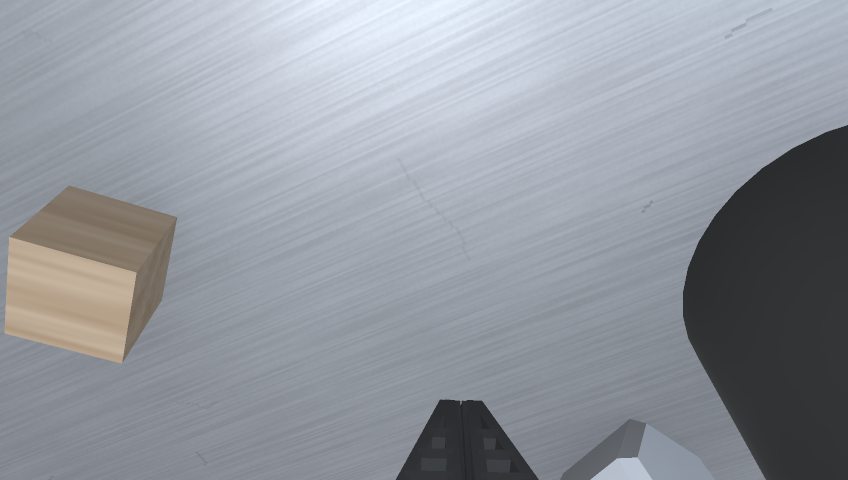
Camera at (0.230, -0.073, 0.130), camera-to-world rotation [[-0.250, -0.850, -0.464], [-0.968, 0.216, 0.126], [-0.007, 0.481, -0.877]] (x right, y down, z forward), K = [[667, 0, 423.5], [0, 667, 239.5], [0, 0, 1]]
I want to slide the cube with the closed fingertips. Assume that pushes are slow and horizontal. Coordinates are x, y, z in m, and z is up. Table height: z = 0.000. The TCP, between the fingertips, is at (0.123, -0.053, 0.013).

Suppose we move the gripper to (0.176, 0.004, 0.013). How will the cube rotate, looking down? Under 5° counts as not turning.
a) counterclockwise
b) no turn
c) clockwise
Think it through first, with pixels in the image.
The push goes from (460, 409) to (129, 270).
In the image, it goes mostly left.
The center of mass is at (94, 272).
The push's line passes above the center of mass.
Pushing left, above the center of mass, turns it counterclockwise.
Answer: a
